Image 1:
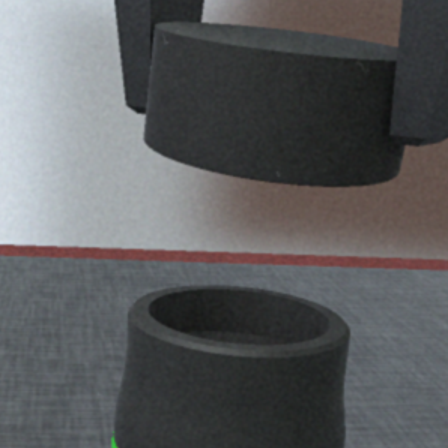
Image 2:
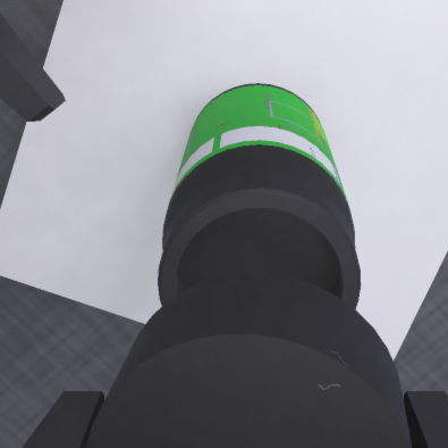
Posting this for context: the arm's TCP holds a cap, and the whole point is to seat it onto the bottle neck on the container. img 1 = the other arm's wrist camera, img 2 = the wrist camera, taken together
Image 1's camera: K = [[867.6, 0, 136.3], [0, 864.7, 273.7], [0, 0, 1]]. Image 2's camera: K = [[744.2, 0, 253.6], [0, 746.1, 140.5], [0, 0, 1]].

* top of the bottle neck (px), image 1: (238, 314)
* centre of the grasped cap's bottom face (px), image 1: (269, 152)
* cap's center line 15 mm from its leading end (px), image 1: (281, 76)
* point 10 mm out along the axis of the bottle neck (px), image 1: (242, 266)
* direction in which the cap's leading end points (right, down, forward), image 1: [-0.10, 0.93, 0.35]
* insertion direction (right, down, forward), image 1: [-0.06, 0.96, 0.26]
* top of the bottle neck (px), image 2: (259, 286)
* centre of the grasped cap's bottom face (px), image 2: (260, 403)
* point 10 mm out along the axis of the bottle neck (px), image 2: (259, 309)
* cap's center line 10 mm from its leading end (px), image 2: (255, 438)
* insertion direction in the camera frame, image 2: [0.00, -0.28, 0.96]
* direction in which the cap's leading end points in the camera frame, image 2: [0.09, -0.23, 0.97]
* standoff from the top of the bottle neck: 3.26 cm
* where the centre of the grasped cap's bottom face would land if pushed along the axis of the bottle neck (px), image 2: (259, 312)
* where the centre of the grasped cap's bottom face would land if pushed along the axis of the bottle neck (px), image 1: (254, 307)
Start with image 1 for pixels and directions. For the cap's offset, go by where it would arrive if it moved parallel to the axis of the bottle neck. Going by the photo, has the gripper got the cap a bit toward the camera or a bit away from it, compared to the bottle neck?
A bit away from the camera, 5.7 mm.
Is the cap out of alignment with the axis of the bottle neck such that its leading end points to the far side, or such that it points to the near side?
far side
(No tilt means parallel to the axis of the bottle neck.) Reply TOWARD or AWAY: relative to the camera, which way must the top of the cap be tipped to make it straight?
AWAY
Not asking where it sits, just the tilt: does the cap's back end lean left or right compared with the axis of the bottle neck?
right
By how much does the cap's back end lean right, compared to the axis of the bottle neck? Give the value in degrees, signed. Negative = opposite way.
3
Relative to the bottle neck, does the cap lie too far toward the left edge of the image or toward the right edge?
It lies too far toward the right edge.
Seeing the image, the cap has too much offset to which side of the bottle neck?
The right
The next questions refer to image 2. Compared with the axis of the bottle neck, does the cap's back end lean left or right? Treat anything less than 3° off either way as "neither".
left
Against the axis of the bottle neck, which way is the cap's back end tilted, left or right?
left
